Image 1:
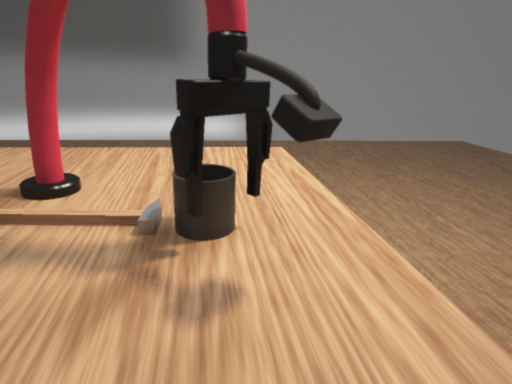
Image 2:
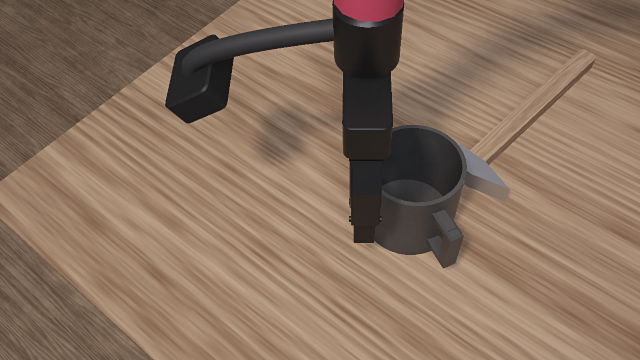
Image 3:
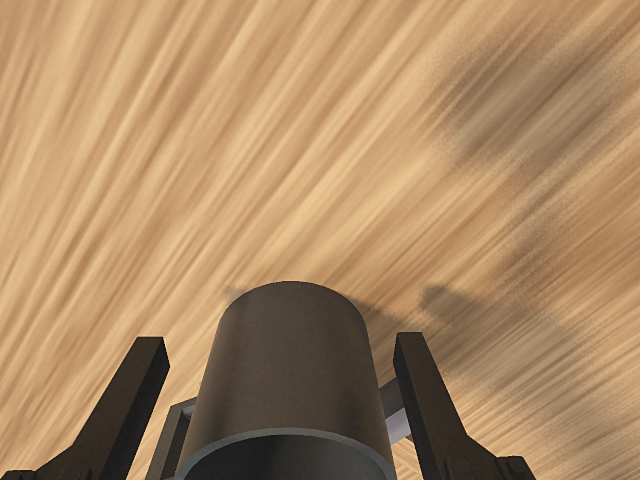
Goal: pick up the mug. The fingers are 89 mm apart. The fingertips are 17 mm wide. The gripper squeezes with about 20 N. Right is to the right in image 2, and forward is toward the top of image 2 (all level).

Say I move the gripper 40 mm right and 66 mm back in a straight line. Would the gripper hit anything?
Yes
